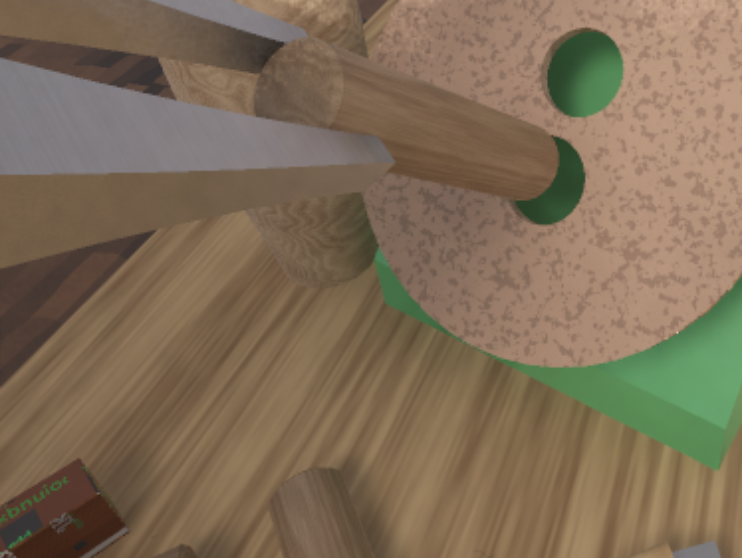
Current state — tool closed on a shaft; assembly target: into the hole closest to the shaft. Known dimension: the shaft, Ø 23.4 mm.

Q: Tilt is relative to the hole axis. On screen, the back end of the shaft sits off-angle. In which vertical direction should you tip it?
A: Down
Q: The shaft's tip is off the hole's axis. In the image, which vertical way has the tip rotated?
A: Down
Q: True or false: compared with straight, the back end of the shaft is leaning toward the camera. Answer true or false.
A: false
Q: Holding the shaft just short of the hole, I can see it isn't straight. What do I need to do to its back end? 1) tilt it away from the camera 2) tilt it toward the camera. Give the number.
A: 2
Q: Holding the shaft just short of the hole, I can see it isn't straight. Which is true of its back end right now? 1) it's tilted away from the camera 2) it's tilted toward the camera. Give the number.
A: 1
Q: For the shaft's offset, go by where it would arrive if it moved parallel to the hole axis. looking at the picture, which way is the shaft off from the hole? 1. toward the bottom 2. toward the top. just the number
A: 2
